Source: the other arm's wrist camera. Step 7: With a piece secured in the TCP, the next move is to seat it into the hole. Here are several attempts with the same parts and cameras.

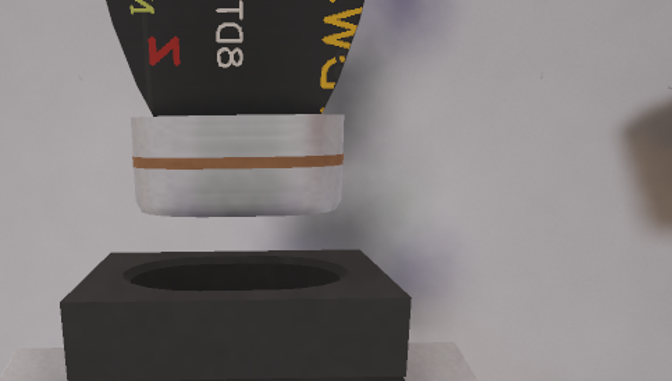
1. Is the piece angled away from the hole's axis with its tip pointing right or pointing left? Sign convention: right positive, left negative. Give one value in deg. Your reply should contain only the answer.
0
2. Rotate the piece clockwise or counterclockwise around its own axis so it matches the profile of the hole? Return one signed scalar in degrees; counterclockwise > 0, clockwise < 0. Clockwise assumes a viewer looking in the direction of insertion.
0
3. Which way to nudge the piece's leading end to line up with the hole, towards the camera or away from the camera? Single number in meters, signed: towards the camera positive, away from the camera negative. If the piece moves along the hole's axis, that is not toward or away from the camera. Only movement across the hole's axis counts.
0.000
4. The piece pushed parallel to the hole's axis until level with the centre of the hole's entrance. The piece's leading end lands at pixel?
[239, 271]

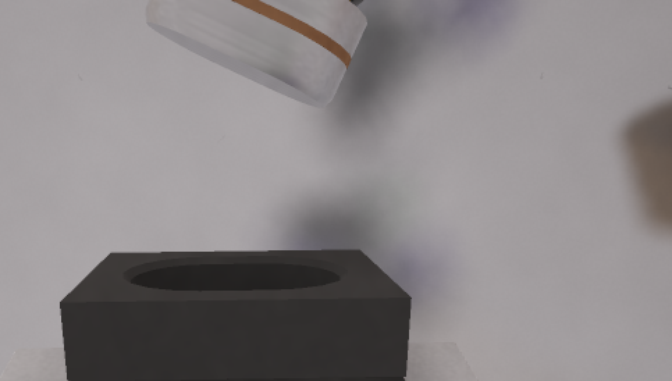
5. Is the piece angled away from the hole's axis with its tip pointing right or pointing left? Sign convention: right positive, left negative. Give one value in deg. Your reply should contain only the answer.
-25
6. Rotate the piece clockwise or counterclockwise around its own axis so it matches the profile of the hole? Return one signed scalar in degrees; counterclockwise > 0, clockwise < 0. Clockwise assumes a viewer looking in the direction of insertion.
6
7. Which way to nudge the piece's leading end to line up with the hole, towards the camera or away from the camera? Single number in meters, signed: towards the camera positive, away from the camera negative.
0.007
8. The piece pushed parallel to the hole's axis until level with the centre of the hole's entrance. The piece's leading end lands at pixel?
[238, 262]

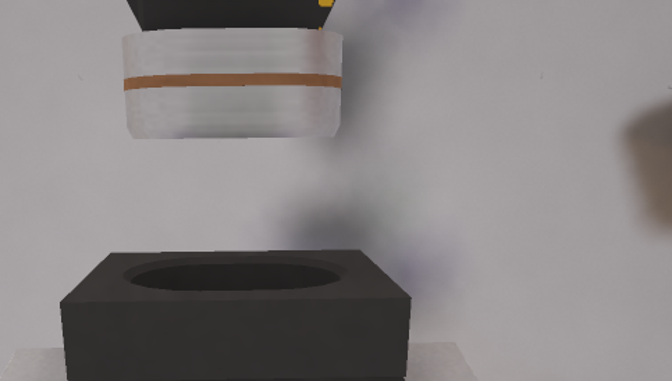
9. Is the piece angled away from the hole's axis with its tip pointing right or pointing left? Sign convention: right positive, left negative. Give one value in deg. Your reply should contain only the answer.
0
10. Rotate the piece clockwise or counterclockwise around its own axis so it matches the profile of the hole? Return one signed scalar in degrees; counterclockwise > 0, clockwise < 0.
0
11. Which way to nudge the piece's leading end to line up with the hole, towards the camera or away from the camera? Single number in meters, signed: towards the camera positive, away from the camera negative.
0.000
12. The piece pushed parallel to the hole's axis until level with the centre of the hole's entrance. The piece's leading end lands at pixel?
[235, 271]

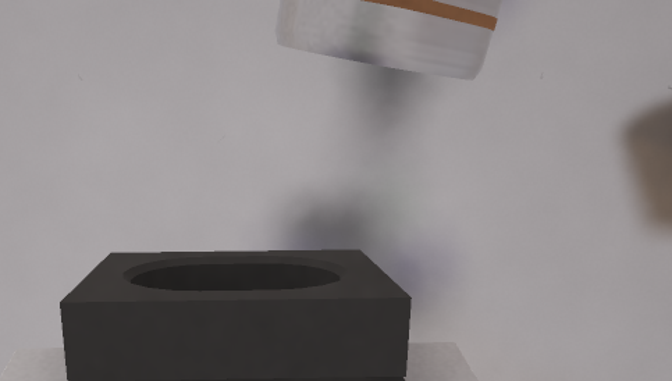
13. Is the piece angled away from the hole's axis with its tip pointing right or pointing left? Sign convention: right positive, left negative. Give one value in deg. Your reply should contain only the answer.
-11
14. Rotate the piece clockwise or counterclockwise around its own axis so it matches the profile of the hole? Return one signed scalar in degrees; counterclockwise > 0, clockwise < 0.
-34
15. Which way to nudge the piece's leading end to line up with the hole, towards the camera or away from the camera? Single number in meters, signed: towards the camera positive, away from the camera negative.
-0.001
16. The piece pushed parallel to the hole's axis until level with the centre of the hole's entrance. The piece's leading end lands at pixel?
[367, 273]

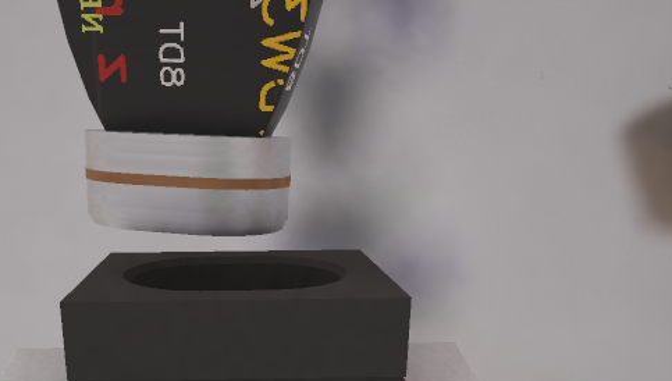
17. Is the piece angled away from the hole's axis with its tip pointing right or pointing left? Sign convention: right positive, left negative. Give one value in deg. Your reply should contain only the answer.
-3
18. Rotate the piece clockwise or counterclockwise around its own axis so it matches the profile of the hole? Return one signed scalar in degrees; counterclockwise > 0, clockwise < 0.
14
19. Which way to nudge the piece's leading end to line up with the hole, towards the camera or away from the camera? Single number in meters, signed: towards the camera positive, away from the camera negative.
0.002
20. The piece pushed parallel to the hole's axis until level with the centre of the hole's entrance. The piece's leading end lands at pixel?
[189, 270]

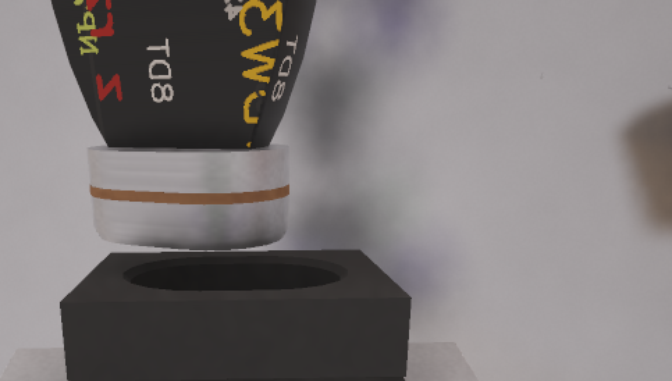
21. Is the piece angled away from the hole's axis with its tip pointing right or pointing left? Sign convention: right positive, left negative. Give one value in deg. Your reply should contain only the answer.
0
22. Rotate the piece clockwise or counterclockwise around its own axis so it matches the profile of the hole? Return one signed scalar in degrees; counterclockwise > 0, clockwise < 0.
26
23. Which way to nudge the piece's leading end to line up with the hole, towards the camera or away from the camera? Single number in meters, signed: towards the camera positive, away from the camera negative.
0.002
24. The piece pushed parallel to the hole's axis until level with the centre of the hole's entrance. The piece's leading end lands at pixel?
[191, 269]
